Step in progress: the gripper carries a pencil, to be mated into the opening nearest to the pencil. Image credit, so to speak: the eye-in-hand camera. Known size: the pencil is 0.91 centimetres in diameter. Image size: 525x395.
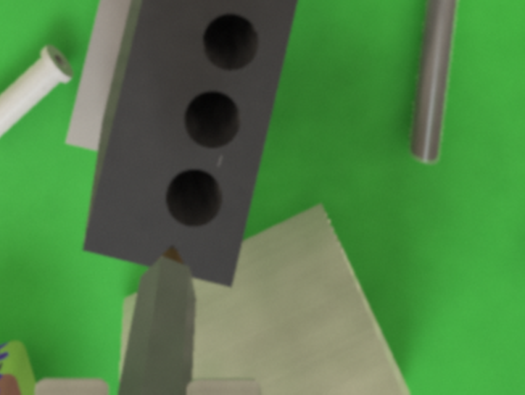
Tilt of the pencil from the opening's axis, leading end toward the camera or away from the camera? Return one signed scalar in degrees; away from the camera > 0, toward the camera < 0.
8
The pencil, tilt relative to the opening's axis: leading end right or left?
right
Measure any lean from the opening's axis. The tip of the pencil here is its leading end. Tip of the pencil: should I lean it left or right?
Left.
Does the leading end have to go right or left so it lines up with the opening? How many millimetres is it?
right, 5 mm
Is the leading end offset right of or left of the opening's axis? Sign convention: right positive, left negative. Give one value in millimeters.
-5
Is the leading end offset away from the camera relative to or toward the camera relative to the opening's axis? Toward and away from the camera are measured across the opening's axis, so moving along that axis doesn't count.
away
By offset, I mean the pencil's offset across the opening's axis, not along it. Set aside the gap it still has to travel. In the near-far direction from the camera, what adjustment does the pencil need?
Move it nearer the camera.
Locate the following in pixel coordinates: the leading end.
[172, 248]
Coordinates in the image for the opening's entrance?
[194, 197]
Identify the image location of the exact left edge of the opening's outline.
[165, 200]
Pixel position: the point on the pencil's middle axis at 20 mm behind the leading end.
[164, 313]
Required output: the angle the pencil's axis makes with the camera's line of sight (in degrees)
24°
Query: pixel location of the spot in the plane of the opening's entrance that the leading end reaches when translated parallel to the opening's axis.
[171, 210]
